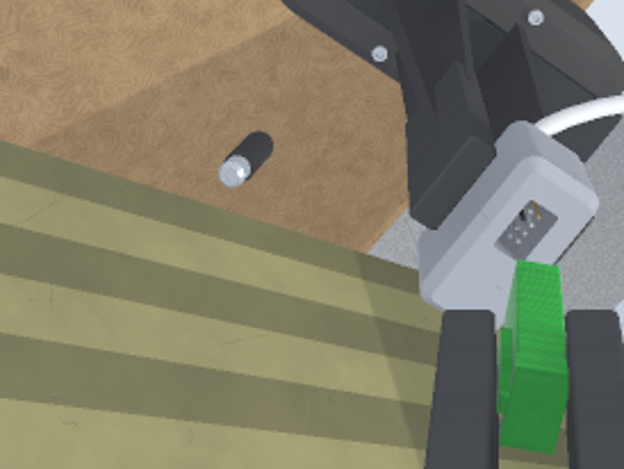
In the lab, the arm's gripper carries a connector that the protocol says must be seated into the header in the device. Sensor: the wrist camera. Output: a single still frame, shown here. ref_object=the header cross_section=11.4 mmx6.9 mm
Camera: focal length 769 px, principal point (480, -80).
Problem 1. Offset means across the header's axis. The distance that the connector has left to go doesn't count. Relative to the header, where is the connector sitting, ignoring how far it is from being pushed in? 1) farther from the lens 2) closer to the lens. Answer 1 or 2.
2

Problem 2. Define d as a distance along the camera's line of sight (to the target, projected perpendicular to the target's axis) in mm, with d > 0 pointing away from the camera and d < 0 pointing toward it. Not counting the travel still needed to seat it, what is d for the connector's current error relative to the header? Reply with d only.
-8.0

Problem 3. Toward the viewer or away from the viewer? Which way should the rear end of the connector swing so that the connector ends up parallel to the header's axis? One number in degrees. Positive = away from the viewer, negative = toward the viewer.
-1

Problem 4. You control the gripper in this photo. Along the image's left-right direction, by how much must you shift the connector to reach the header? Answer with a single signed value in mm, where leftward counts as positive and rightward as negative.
-1.7 mm

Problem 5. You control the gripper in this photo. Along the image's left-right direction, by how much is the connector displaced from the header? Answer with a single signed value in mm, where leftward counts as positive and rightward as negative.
+1.7 mm

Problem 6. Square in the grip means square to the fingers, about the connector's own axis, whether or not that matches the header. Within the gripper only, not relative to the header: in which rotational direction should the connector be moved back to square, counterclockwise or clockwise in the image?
Counterclockwise

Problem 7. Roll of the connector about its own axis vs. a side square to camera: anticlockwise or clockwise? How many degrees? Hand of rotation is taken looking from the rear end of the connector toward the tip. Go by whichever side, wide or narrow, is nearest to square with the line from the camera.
12 degrees clockwise

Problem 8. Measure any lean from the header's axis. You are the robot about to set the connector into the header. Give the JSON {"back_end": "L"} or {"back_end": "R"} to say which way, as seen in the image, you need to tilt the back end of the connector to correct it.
{"back_end": "R"}

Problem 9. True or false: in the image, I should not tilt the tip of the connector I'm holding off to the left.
False

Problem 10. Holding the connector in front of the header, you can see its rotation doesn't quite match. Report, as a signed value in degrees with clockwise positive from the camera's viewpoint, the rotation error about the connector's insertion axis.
-29 degrees

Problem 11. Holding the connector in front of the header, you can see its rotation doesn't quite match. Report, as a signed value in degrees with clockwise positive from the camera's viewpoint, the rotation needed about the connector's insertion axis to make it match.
+29 degrees
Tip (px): (532, 292)
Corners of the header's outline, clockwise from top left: (530, 198), (559, 217), (521, 264), (491, 245)
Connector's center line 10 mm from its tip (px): (533, 346)
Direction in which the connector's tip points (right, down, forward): [0.04, -0.27, 0.96]
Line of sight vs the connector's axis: 41 degrees
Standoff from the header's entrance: 25.4 mm
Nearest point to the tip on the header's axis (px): (554, 333)
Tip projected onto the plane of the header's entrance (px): (506, 196)
